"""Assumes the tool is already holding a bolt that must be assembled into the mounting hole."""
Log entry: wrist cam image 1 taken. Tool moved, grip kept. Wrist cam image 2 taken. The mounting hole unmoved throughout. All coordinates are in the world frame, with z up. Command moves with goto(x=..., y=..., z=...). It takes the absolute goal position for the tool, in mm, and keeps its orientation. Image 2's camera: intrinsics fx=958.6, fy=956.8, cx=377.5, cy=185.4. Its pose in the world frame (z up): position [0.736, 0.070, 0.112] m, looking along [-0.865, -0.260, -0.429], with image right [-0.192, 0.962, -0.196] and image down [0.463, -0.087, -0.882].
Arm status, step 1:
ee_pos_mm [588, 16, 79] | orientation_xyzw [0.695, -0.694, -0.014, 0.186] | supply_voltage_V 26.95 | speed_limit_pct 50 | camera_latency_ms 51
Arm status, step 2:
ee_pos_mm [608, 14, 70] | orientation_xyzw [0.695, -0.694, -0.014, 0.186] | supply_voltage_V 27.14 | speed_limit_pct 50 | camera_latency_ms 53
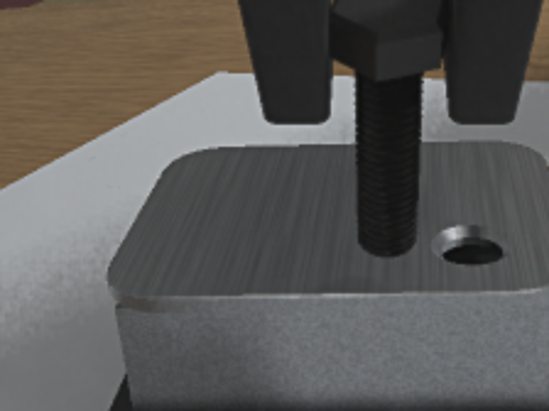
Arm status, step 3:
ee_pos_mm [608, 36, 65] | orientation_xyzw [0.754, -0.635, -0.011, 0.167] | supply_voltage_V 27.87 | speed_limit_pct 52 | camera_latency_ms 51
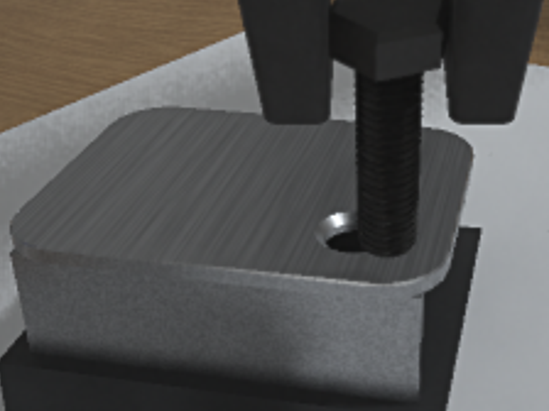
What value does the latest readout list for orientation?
[0.754, -0.635, -0.011, 0.167]
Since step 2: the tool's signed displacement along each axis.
[0, 22, -5]
